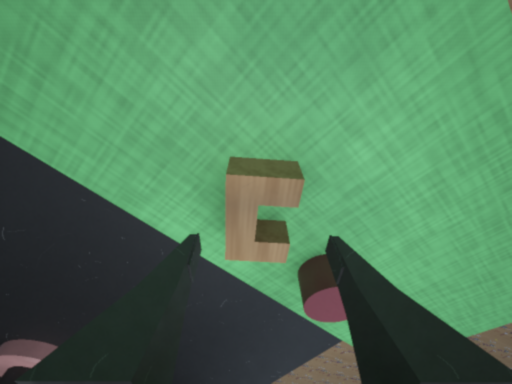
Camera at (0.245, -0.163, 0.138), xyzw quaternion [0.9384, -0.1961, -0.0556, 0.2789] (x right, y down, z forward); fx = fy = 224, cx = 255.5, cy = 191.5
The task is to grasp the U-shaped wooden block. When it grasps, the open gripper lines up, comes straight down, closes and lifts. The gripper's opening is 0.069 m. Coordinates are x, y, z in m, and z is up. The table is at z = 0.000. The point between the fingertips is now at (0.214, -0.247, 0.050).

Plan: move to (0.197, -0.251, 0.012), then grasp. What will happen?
It's held firmly, and lifts cleanly.

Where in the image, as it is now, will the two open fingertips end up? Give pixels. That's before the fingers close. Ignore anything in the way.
(193, 211) and (290, 213)

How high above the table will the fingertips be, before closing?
0.012 m
